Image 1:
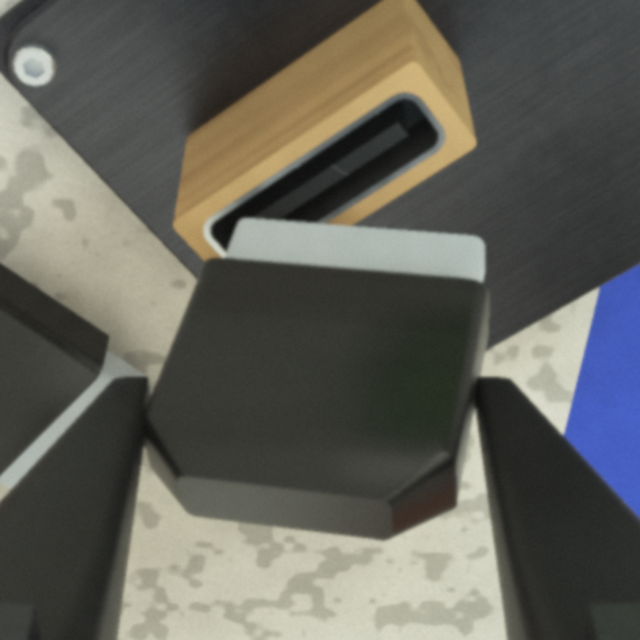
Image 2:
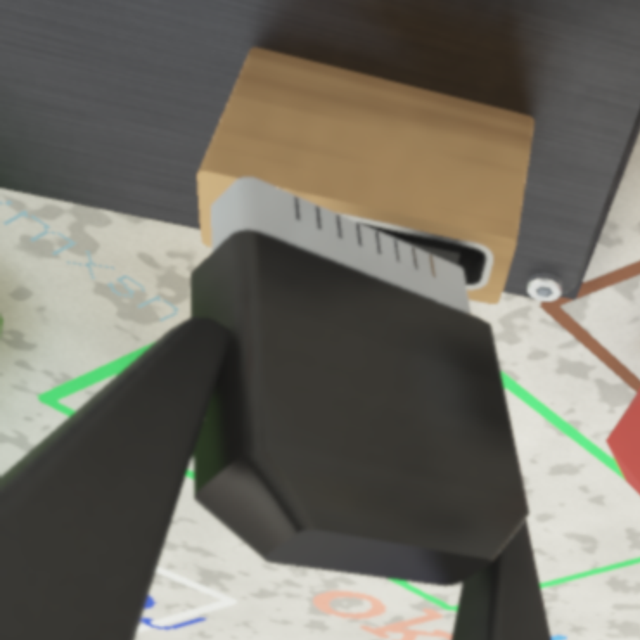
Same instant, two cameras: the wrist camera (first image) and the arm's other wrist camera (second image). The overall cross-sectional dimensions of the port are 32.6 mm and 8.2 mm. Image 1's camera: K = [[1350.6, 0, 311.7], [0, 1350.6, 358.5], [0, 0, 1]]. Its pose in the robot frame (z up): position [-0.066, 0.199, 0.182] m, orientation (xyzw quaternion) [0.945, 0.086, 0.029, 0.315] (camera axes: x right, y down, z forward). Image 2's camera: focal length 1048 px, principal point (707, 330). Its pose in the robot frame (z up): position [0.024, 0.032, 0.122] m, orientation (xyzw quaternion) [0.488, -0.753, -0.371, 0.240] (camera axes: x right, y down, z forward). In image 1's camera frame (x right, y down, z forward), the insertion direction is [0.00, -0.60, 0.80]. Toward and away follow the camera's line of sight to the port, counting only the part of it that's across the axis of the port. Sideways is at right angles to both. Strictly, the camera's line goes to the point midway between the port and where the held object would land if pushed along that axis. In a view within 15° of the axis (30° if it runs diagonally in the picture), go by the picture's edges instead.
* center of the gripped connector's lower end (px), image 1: (360, 247)
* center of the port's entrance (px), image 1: (321, 185)
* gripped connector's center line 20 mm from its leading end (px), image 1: (327, 361)
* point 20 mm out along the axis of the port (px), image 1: (322, 270)
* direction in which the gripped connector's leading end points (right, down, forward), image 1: [0.22, -0.72, 0.66]
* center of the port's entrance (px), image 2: (359, 242)
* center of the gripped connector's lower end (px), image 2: (347, 241)
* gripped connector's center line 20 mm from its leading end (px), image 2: (363, 379)
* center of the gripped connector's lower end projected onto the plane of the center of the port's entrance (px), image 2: (357, 204)
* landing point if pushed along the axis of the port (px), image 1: (358, 221)
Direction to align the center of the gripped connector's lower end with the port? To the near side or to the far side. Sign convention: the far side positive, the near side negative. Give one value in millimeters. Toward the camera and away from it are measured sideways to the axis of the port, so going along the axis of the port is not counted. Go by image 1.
-6
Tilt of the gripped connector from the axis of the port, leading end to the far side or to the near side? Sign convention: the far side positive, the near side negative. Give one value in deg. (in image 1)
-10
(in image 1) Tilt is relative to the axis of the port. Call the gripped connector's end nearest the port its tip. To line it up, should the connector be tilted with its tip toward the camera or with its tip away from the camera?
Tilt it 10° with its tip away from the camera.
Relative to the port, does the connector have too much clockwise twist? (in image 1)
Yes.
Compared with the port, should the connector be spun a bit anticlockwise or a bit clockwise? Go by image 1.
anticlockwise
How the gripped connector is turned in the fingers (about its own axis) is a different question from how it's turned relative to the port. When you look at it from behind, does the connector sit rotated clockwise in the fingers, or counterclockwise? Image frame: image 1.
counterclockwise
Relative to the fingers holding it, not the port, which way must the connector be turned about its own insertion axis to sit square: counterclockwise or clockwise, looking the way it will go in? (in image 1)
Clockwise
